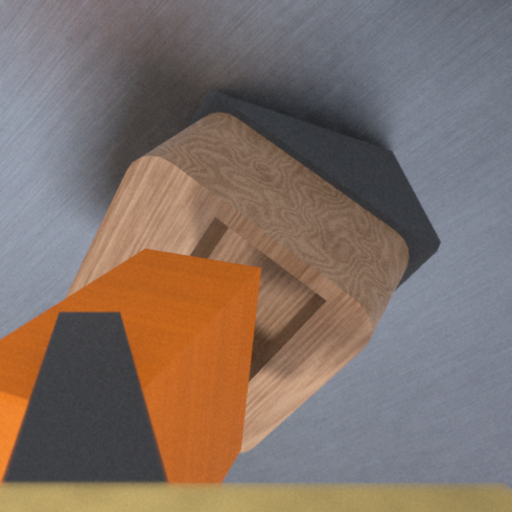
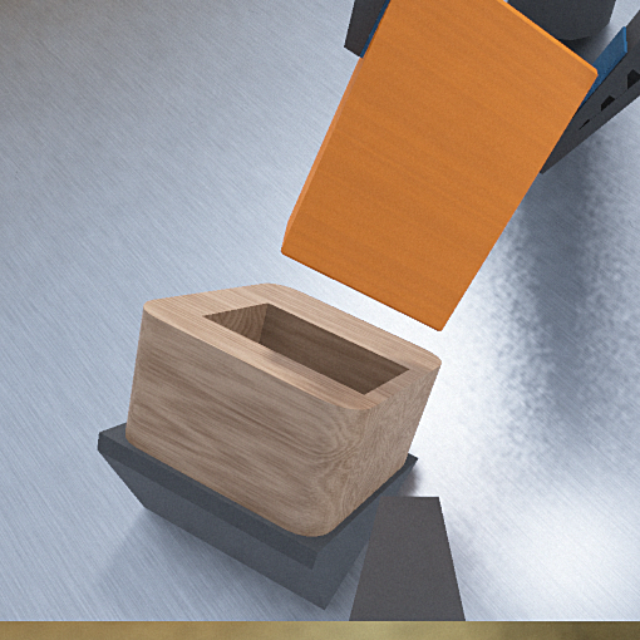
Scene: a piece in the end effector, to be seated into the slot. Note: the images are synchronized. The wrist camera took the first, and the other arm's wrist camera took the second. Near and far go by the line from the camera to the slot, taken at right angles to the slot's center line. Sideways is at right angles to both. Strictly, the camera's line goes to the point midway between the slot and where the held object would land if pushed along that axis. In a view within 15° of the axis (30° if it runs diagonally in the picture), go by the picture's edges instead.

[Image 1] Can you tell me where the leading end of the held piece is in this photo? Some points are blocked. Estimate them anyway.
(195, 349)
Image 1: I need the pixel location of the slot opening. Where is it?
(218, 323)
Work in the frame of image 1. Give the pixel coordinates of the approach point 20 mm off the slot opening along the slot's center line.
(188, 358)
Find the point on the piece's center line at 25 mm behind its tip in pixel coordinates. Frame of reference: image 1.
(156, 392)
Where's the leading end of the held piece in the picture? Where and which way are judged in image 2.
(362, 278)
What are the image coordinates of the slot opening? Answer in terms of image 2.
(311, 344)
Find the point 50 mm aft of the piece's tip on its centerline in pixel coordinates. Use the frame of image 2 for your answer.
(444, 119)
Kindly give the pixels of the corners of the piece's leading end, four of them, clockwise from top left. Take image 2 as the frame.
(288, 227), (426, 297), (437, 331), (282, 254)
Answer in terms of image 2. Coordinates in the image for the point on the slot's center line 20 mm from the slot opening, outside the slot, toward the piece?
(326, 286)
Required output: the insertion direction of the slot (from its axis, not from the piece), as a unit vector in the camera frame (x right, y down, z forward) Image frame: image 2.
[-0.32, 0.84, 0.43]
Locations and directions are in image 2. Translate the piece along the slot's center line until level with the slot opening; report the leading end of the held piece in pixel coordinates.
(338, 357)
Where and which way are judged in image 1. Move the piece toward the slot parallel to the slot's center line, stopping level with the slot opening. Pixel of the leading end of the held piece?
(236, 302)
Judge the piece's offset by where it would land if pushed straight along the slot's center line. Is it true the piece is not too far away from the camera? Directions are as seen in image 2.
Yes
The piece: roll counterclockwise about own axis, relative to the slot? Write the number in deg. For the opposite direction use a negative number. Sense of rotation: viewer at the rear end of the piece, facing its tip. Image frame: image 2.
30
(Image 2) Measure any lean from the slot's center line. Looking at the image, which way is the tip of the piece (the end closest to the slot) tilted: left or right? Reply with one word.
left
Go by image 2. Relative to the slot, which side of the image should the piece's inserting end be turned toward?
Right
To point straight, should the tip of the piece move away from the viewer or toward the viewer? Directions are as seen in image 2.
toward
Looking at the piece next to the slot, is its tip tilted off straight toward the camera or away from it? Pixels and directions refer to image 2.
Its tip is tilted off away from the camera.
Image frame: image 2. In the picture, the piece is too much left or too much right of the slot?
Too much right
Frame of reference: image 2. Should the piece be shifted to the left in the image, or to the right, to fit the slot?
It should be shifted to the left.
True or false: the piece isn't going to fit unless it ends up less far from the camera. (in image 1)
False
